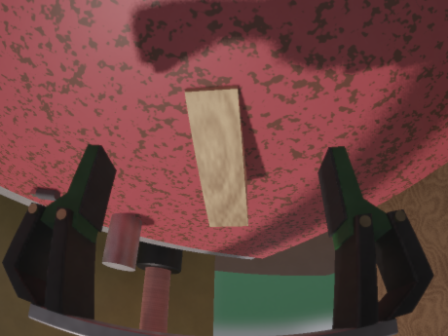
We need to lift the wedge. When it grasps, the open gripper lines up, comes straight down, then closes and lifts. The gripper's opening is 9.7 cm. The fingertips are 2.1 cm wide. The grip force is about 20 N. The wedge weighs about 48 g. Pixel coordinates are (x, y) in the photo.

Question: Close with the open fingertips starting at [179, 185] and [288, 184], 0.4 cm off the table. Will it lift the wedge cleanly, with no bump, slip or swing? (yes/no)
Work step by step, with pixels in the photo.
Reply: Way in: clear.
The fingers overlap it by 3.9 cm from their tips.
Width at the pads: 3.1 cm
Once gripped, the pads press on it head-on.
Weight: about 48 g
Center of mass: [224, 172], 3.7 cm horizontally from the middle of where it's gripped
The pads can hold that.
Answer: yes
